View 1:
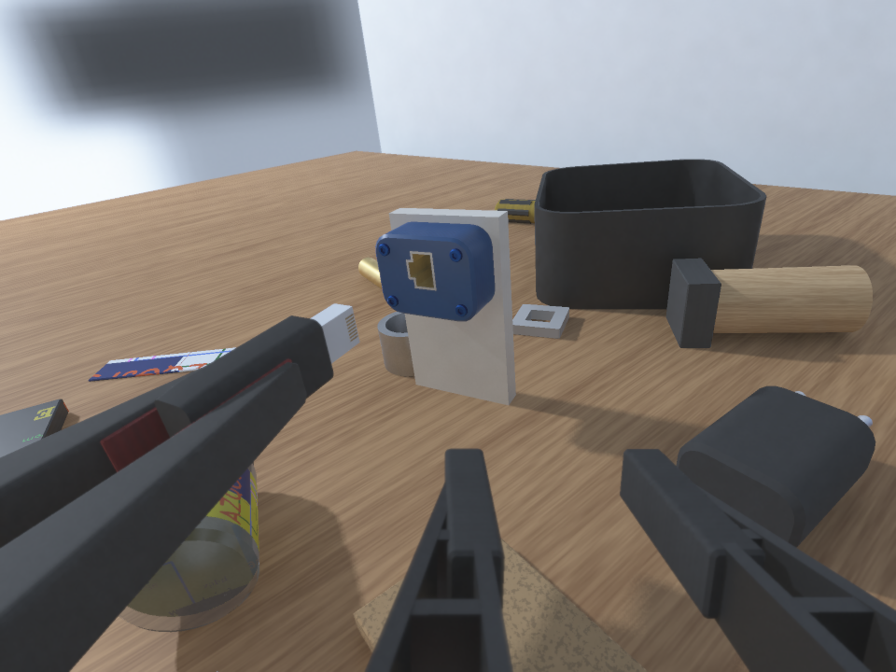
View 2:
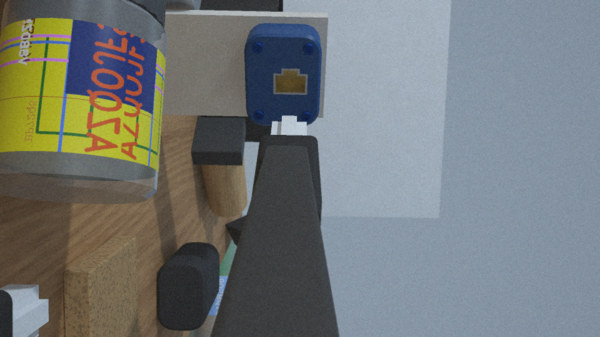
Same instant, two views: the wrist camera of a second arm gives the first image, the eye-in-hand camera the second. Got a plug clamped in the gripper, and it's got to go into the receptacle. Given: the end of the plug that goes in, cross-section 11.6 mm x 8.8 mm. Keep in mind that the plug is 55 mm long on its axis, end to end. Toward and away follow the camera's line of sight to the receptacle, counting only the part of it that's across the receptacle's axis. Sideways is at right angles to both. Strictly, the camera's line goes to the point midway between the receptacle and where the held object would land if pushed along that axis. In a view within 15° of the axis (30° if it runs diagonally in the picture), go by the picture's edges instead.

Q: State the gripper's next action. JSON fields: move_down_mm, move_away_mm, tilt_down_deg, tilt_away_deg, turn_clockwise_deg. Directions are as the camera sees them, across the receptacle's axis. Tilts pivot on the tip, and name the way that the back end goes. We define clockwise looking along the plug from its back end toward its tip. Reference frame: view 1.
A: {"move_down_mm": 0.0, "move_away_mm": 0.3, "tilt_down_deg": 0, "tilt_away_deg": 0, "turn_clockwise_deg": 0}
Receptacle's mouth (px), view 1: (423, 270)
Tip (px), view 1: (347, 322)
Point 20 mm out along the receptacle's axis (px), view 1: (391, 292)
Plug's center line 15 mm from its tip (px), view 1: (312, 346)
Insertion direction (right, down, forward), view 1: [0.48, -0.46, 0.75]
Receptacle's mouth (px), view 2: (290, 84)
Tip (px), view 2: (289, 130)
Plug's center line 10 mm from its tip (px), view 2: (288, 143)
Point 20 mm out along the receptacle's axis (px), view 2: (289, 103)
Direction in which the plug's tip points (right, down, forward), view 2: [0.00, -0.51, 0.86]
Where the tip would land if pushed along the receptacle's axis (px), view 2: (290, 84)
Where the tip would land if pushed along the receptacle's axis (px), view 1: (423, 270)
